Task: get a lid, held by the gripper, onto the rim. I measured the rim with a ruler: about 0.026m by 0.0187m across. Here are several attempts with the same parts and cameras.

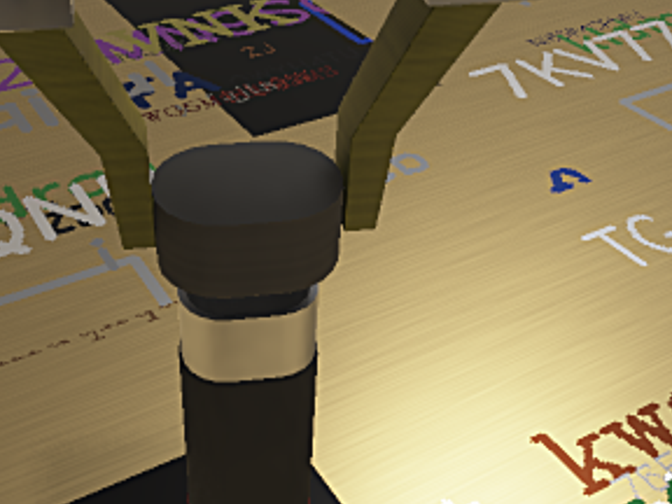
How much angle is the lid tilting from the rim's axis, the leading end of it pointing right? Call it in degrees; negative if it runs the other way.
0

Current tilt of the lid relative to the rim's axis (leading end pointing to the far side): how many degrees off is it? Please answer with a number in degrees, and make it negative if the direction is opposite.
0

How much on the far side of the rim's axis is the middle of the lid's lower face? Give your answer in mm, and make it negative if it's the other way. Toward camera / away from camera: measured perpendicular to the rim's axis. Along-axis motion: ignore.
0.0
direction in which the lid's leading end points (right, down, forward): [0.01, 0.80, 0.60]

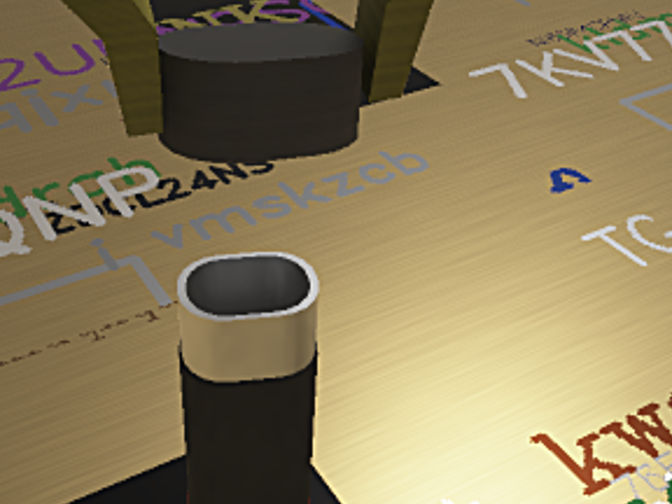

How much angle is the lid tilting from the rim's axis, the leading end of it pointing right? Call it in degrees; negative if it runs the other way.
-1

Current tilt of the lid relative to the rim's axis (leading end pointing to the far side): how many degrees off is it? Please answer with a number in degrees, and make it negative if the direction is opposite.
-12

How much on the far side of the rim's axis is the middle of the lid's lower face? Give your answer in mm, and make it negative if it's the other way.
-1.1
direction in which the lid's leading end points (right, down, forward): [-0.01, 0.91, 0.42]

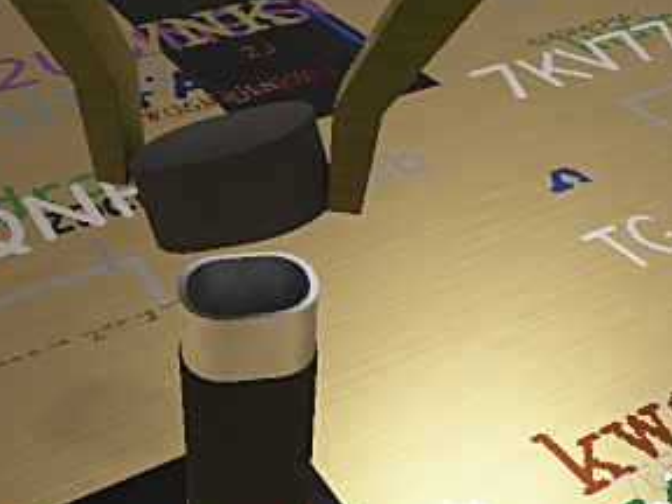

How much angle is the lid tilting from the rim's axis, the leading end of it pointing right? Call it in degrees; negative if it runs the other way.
17

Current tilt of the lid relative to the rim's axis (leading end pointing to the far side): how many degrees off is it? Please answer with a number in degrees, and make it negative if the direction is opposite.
-14

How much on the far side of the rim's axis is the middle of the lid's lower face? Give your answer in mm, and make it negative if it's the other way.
-0.6
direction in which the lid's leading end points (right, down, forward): [0.29, 0.89, 0.36]

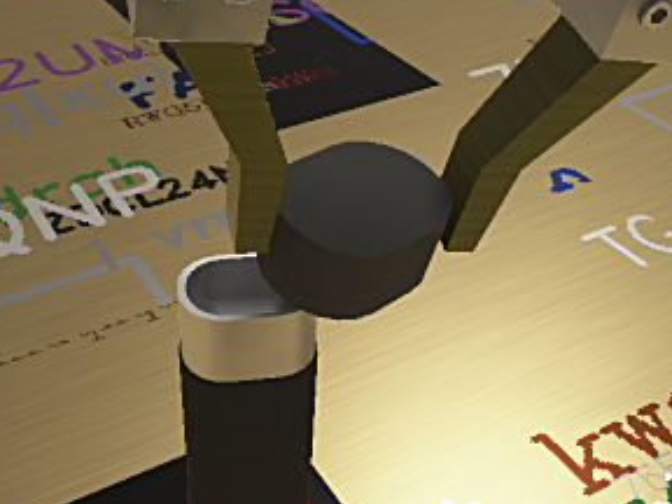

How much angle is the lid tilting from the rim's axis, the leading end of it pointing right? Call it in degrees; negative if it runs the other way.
-10

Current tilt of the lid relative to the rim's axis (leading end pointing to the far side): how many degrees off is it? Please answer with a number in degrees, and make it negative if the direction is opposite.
5
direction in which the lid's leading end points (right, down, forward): [-0.15, 0.73, 0.67]
